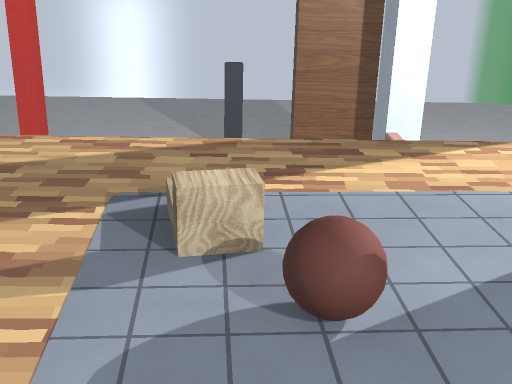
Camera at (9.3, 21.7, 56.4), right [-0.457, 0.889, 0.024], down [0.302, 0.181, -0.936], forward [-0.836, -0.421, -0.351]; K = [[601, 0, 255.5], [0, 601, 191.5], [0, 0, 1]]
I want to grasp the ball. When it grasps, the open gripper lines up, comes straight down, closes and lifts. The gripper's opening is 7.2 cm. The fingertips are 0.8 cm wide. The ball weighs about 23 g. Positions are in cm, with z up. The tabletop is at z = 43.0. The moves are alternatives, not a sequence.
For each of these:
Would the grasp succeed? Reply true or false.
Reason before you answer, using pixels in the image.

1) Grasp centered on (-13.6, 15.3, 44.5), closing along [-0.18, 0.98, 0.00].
Open fingertips: (278, 251) and (444, 277)
Their height above the table: 1.5 cm
Way in: clear.
The fingers overlap it by 2.1 cm from their tips.
They only catch its edge, so the first finger pushes it aside.
Answer: false

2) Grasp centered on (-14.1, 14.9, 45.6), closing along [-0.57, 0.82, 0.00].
Open fingertips: (275, 236) and (435, 231)
Their height above the table: 2.6 cm
Way in: clear.
The fingers overlap it by 0.8 cm from their tips.
They only catch its edge, so the first finger pushes it aside.
Answer: false
